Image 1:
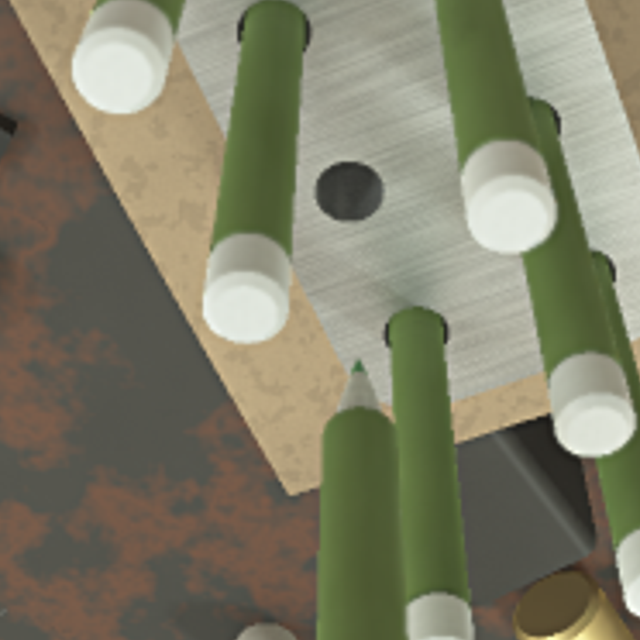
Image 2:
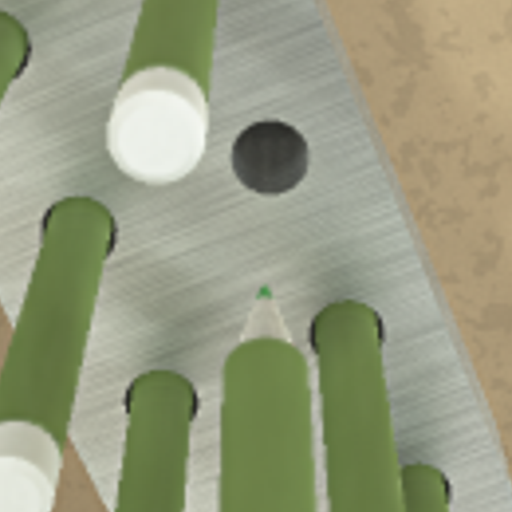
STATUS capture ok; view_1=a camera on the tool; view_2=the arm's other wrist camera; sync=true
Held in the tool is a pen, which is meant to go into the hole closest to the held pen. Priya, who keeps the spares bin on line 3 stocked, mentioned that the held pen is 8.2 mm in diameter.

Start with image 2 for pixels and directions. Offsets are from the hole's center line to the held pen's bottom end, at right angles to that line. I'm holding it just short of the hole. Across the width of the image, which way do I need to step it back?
To the right.
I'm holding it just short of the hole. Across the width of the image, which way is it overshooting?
To the left.
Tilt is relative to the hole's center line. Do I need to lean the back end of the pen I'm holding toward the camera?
Yes.
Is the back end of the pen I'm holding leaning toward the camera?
No.
